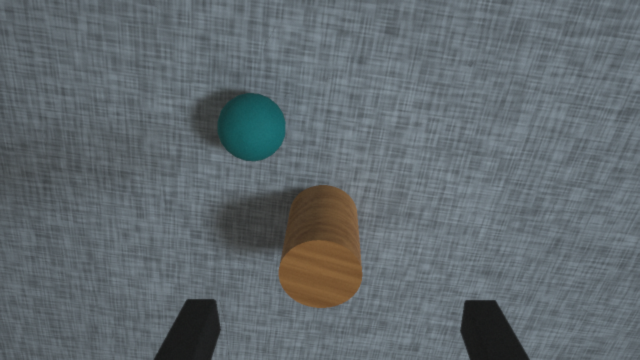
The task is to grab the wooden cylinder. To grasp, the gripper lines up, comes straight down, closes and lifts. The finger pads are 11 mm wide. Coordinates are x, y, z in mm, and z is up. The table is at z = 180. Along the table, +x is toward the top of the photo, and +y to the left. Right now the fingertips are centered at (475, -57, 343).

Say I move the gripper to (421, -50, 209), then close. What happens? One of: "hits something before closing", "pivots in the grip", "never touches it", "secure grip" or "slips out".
secure grip

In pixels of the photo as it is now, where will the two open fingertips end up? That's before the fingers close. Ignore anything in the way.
(269, 225) and (378, 224)
